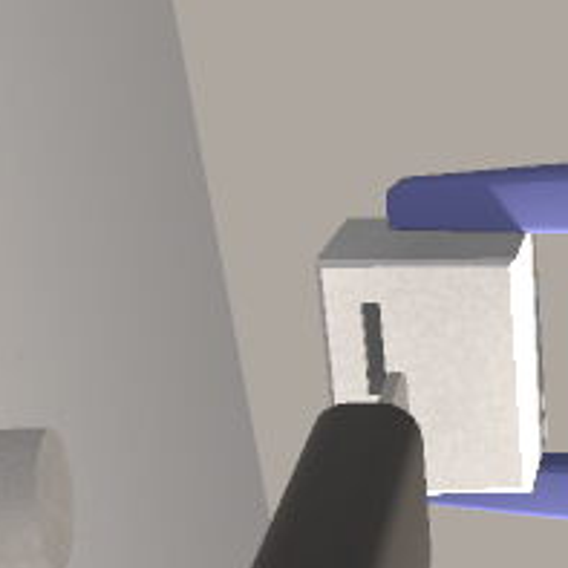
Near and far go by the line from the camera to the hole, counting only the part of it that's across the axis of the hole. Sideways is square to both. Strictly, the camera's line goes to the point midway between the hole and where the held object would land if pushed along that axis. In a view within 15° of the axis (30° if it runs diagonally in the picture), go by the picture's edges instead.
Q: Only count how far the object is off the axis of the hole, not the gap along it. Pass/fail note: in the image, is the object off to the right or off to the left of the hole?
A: Off to the right

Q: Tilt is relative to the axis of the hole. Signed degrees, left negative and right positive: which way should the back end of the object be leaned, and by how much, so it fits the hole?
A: -2°

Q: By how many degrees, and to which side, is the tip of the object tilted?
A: 2° to the left

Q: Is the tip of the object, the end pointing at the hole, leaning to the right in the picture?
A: No

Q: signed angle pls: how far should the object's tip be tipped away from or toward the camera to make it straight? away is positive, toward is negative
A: -2°
